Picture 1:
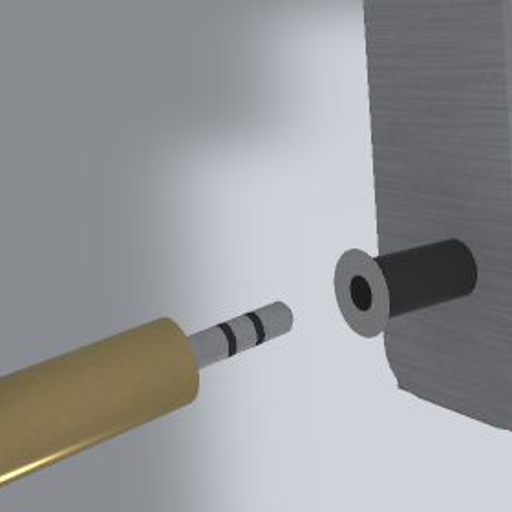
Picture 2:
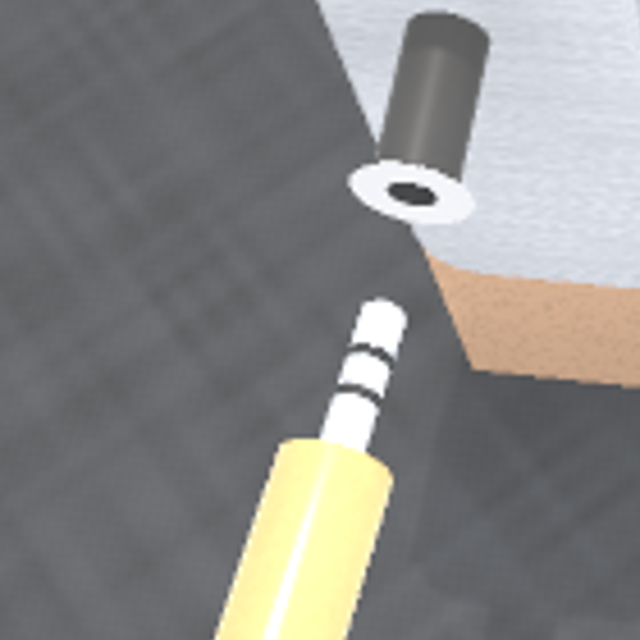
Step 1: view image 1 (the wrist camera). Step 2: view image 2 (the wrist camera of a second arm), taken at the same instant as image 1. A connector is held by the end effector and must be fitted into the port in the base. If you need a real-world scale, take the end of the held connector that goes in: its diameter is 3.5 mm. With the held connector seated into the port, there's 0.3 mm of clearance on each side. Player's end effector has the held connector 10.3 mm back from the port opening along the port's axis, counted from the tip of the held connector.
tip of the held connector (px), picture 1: (286, 315)
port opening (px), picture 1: (361, 293)
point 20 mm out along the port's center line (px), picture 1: (207, 333)
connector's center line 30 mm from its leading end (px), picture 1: (19, 423)
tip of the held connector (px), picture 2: (386, 308)
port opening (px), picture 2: (412, 194)
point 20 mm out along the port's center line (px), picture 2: (360, 424)
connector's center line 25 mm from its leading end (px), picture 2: (292, 601)
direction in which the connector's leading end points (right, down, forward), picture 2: [0.20, -0.84, 0.50]
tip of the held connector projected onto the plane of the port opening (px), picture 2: (412, 192)
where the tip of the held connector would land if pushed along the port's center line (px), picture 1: (360, 295)
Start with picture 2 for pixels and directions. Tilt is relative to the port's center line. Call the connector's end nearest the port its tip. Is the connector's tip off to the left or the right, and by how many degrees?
The right, 4°
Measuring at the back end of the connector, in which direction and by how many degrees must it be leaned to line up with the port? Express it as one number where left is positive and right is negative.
-4°
